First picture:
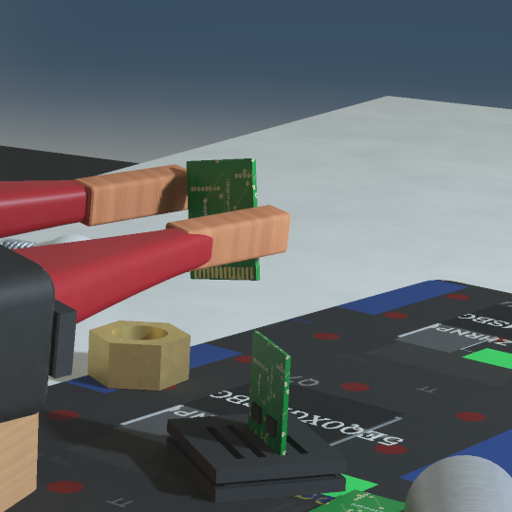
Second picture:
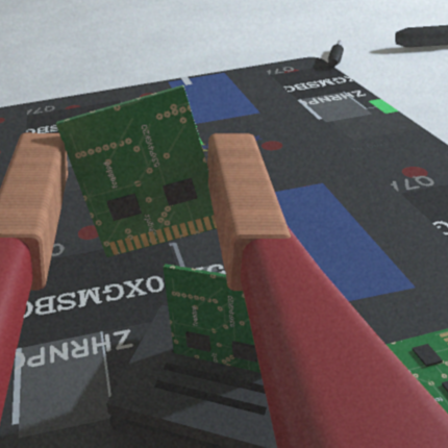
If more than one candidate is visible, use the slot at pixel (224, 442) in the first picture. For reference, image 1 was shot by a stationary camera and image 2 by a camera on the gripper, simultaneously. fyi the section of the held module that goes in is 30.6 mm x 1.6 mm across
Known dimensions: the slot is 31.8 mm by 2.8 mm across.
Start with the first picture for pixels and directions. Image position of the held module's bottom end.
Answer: (224, 279)
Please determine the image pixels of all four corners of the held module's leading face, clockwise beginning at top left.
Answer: (190, 279), (194, 278), (260, 280), (256, 280)
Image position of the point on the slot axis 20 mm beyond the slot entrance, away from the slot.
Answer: (227, 380)
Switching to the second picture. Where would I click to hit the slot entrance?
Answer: (208, 396)
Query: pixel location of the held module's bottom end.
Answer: (165, 240)
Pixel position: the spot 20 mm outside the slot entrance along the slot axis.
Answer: (203, 341)
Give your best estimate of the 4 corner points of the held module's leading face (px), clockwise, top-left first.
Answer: (107, 254), (225, 223), (225, 226), (106, 258)
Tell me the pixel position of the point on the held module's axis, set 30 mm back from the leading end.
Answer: (128, 133)
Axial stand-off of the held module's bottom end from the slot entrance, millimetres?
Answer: 51 mm
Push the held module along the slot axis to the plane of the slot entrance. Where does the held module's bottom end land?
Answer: (183, 390)
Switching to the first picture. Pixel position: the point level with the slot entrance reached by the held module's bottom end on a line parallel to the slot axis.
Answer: (217, 435)
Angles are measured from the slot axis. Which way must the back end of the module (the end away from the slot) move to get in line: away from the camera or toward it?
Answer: Toward it
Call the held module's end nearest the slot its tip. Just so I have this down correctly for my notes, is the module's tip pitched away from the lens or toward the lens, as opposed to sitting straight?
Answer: Toward
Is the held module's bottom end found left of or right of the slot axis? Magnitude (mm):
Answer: Left, 2 mm
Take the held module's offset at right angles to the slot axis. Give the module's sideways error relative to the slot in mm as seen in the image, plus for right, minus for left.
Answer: -2 mm
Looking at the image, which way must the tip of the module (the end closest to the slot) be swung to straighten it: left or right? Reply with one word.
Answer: left
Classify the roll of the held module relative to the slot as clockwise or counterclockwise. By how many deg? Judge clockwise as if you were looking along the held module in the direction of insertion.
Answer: Counterclockwise, 23°
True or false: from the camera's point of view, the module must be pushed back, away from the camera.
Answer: False
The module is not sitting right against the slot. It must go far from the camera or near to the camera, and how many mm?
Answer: Near to the camera, by 7 mm.
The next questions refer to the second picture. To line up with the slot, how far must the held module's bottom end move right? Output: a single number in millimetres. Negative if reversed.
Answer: 7
